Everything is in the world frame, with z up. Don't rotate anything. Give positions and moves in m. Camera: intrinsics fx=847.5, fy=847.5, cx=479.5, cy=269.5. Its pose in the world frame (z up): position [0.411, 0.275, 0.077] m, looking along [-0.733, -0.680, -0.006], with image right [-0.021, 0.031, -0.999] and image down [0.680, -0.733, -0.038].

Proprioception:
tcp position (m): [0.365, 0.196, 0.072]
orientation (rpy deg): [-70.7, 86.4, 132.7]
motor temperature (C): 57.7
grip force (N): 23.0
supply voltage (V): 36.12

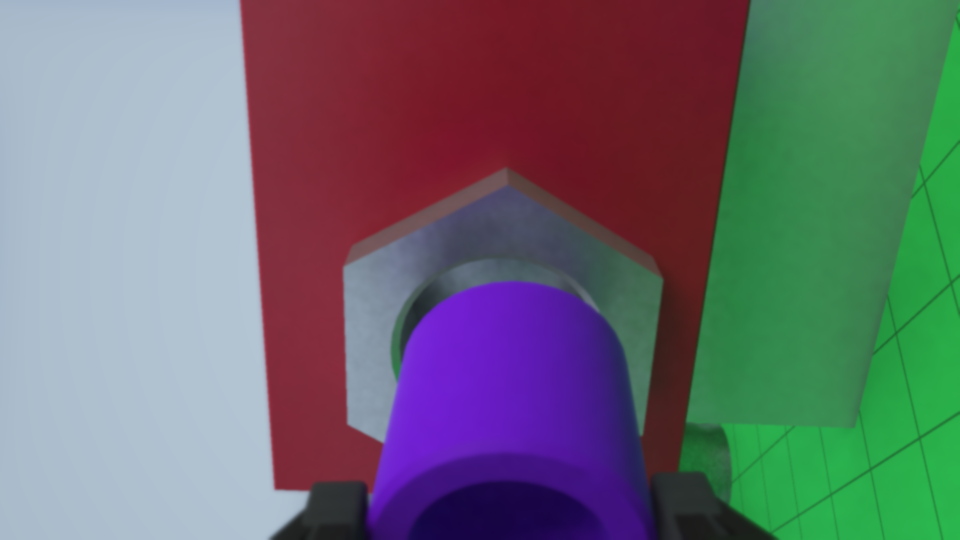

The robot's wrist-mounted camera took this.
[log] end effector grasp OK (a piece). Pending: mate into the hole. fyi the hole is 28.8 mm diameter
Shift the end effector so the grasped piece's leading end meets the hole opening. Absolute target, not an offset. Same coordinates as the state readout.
[0.354, 0.188, 0.074]

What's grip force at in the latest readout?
23.0 N

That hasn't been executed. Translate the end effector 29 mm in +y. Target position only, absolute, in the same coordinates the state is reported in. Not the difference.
[0.365, 0.225, 0.072]
